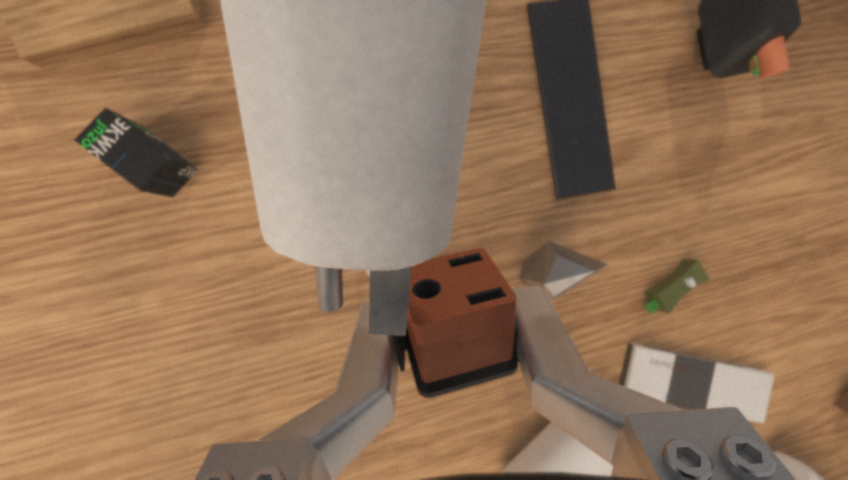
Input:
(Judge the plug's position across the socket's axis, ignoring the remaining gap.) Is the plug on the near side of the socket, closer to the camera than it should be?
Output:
Yes

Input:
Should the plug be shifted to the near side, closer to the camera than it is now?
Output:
No

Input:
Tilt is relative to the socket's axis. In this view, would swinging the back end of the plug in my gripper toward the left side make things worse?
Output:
No

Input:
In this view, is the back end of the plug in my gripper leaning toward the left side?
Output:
No

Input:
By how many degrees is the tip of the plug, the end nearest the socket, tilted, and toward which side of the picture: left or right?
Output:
11° to the left

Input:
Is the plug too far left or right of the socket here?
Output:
left

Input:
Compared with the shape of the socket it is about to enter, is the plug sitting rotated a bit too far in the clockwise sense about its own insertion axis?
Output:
Yes

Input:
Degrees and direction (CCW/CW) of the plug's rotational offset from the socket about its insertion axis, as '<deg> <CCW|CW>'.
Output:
13 CW
